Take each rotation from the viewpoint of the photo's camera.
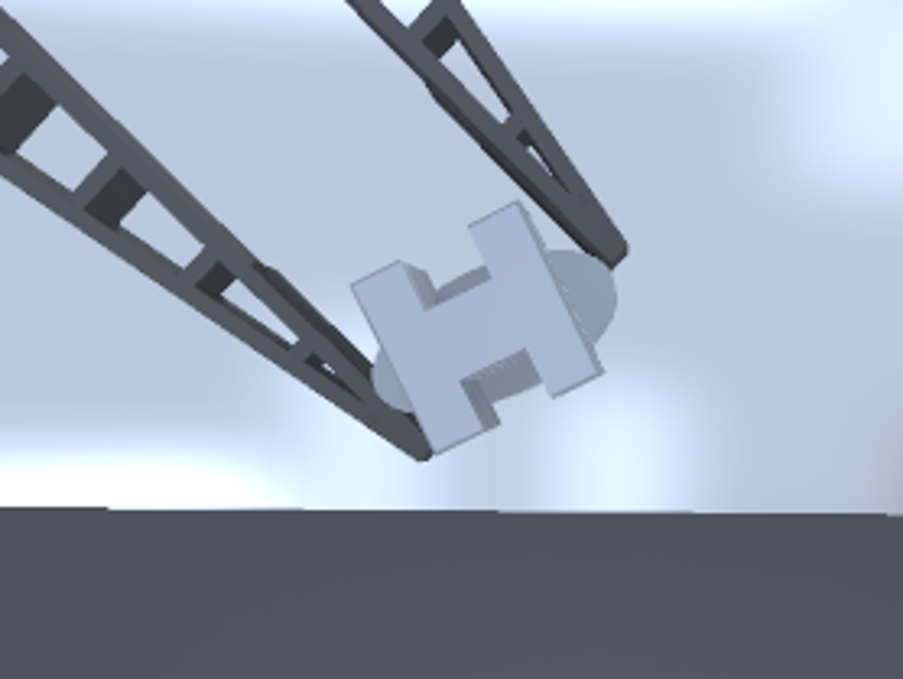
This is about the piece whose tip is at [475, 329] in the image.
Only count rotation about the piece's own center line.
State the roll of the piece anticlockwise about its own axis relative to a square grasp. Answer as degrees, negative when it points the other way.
-20
